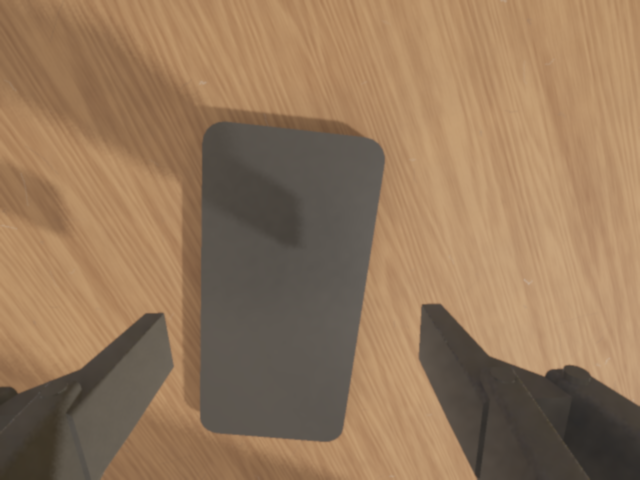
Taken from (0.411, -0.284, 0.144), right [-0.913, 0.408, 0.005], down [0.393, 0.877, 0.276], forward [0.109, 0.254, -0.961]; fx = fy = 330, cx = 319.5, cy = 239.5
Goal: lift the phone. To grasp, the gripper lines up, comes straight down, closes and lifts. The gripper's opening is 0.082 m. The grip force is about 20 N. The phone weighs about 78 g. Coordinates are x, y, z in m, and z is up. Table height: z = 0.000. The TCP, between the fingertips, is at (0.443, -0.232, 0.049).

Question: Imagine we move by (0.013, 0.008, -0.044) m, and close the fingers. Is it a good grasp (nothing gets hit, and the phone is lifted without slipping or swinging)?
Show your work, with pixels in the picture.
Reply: Open fingertips: (194, 310) and (370, 304)
Their height above the table: 0.005 m
Way in: clear.
The fingers overlap it by 0.005 m from their tips.
Width at the pads: 0.075 m
Once gripped, the pads press on it about 10° from head-on.
Weight: about 78 g
Center of mass: (282, 300), 0.004 m horizontally from the middle of where it's gripped
The pads can hold that.
Answer: Yes.

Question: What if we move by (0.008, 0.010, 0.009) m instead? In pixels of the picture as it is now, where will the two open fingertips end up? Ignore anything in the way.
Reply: (151, 392) and (415, 384)

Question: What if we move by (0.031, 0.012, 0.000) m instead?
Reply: (111, 400) and (347, 393)

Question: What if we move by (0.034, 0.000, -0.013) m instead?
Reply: (106, 353) and (323, 346)
